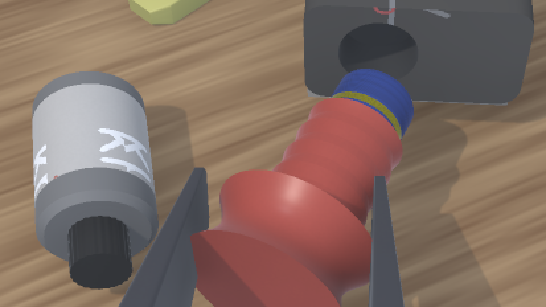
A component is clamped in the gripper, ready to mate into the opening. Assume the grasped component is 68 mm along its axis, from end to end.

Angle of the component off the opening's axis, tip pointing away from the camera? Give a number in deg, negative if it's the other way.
0
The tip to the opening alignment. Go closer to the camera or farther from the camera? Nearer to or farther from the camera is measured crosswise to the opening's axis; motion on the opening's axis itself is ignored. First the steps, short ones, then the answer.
Tip at [377, 98], opening at [378, 54]
Gap along the axis ≈ 14.5 mm
Pushed straight in, it lands at [379, 60]
Its miss has a component of 6.8 px farther from the camera
Scale that way ≈ 2.71 px/mm
Offset = 6.8 / 2.71 = 2.5 mm
Answer: closer
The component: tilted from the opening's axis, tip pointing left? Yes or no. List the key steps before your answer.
Tip at [377, 98]
50 mm back along its center line: [295, 236]
If it were straight, that would be at [371, 250]
The difference has a component of 77.1 px left
At about 4.17 px/mm, that's 77.1 / 4.17 = 18.5 mm
Its tail end leans asin(18.5 / 50) = 22° that way, so its tip points right
Answer: no
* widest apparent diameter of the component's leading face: 77 px
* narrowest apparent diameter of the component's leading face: 50 px
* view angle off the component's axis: 50°
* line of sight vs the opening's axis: 43°
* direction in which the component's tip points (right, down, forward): [0.43, -0.74, 0.51]
